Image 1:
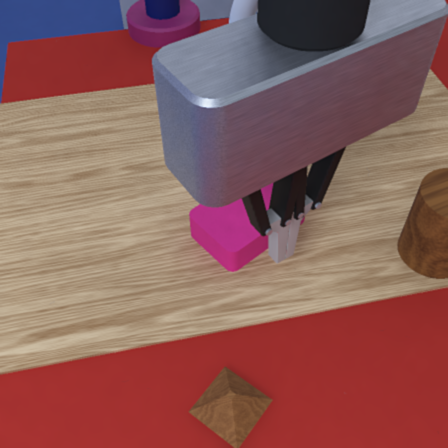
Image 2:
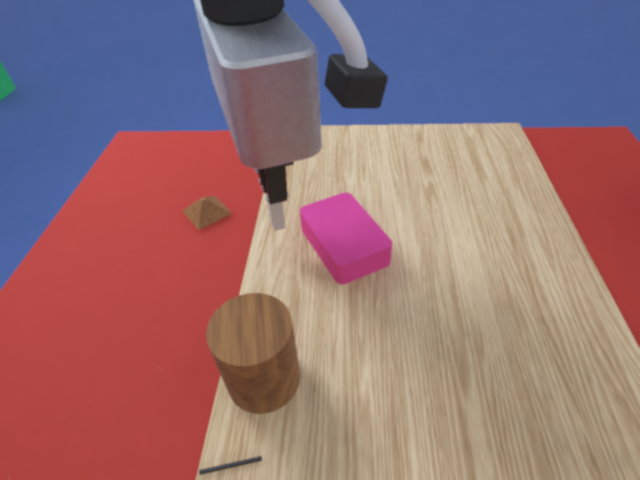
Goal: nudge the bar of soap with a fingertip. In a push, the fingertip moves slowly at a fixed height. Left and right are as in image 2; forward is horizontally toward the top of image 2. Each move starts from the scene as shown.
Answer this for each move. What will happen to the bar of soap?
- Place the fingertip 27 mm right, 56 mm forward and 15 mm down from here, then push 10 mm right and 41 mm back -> It slides, and turns counterclockwise by about 15° (seen from above).
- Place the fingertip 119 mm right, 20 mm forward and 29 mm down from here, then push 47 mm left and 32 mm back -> It slides, and turns clockwise by about 25° (seen from above).
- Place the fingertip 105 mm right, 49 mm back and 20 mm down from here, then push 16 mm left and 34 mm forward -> It slides, and turns counterclockwise by about 10° (seen from above).
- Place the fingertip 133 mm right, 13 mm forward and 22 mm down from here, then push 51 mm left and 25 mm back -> It slides, and turns clockwise by about 15° (seen from above).
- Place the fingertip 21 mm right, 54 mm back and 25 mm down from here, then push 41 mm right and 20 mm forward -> It slides, and turns counterclockwise by about 15° (seen from above).
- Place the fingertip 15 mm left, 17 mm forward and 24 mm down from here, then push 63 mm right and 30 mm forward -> It slides, and turns clockwise by about 35° (seen from above).
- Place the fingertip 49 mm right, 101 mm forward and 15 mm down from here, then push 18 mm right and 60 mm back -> It slides, and turns clockwise by about 5° (seen from above).
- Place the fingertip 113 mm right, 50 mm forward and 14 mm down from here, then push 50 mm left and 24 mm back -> It slides, and turns counterclockwise by about 15° (seen from above).
